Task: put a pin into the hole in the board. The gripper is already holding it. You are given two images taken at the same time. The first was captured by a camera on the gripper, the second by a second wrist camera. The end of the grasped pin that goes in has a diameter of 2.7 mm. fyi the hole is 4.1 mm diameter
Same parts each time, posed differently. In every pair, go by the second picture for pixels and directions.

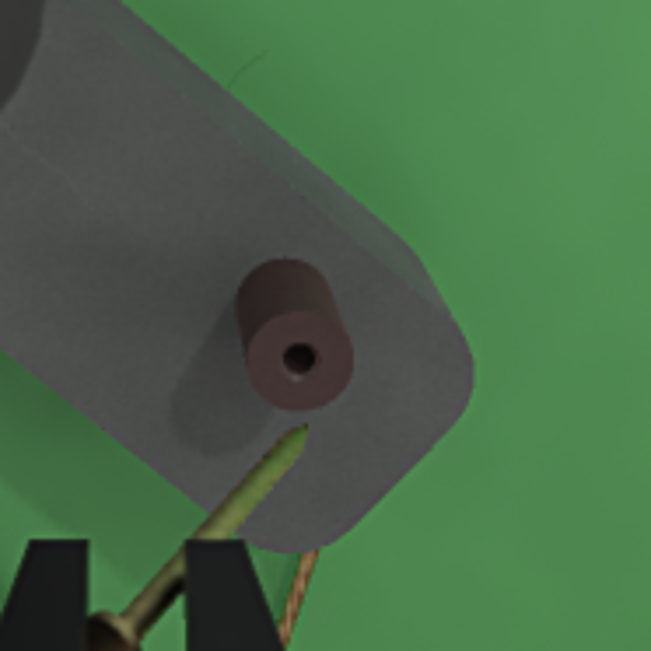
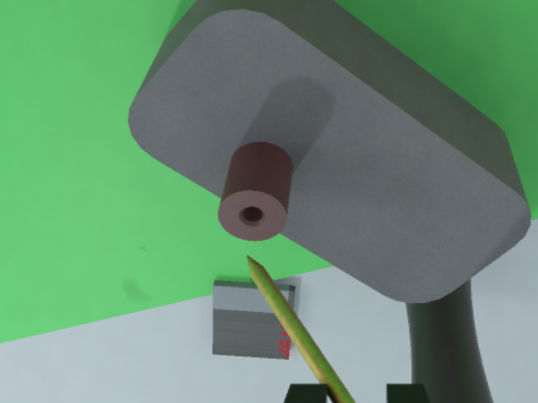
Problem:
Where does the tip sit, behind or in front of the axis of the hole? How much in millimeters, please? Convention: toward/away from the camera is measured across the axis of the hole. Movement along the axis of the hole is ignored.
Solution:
in front, 1.5 mm
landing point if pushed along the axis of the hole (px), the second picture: (255, 211)

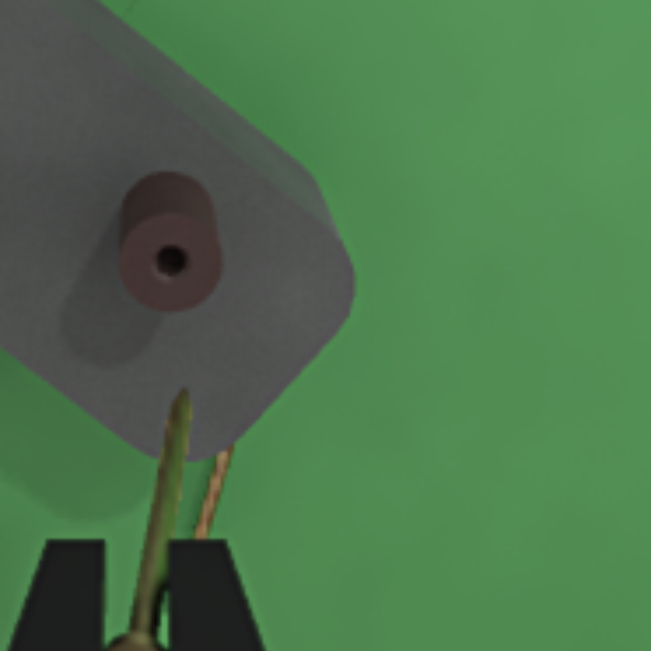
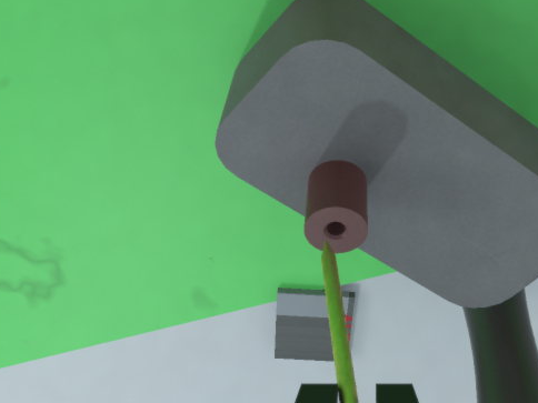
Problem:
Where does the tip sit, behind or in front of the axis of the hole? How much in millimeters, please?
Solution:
in front, 9.8 mm
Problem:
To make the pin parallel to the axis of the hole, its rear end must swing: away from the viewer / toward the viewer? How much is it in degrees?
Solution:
away, 2.7 degrees
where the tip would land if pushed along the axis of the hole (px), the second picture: (328, 195)

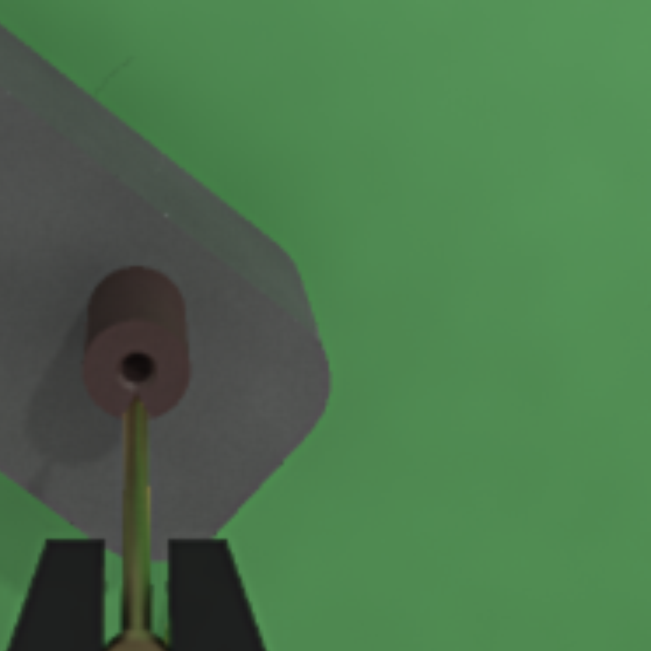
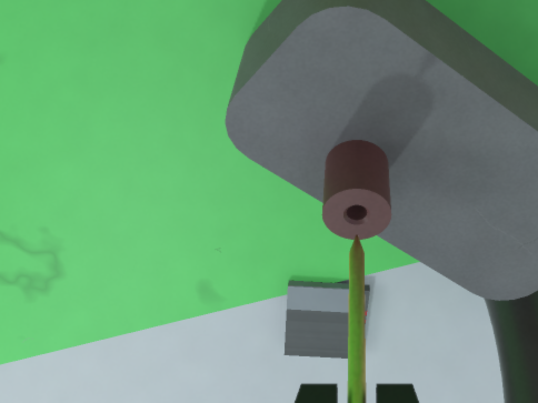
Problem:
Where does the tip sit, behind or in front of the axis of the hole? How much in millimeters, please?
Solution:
0.0 mm
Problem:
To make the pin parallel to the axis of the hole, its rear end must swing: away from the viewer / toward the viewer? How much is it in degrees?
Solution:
0.0 degrees
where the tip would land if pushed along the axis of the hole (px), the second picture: (356, 214)

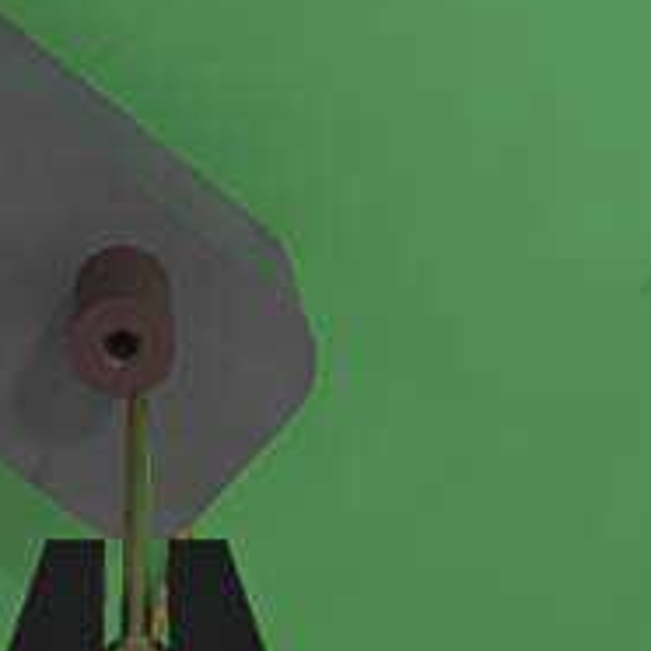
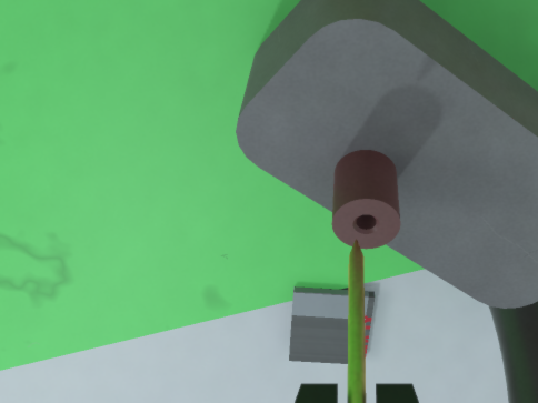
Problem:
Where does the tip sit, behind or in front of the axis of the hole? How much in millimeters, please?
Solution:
in front, 1.5 mm
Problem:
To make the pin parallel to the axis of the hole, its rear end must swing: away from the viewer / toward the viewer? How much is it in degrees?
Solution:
away, 2.4 degrees
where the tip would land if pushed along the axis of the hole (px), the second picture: (356, 218)

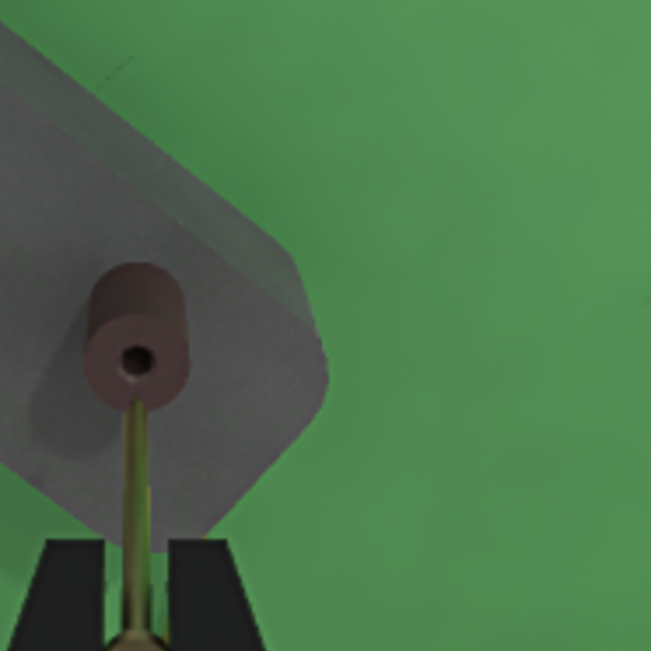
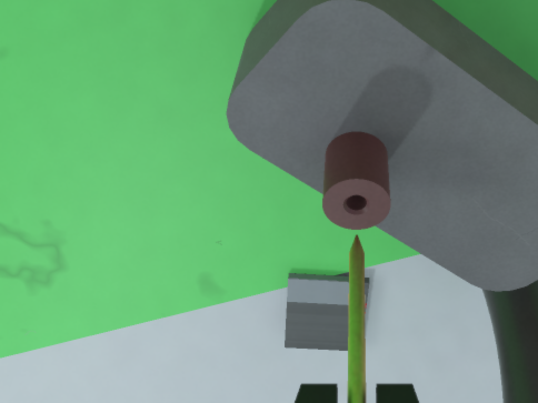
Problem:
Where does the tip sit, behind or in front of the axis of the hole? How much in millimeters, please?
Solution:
behind, 0.4 mm
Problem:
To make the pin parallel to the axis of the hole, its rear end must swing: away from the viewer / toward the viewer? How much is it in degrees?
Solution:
0.0 degrees
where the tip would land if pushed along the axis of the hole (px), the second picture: (356, 206)
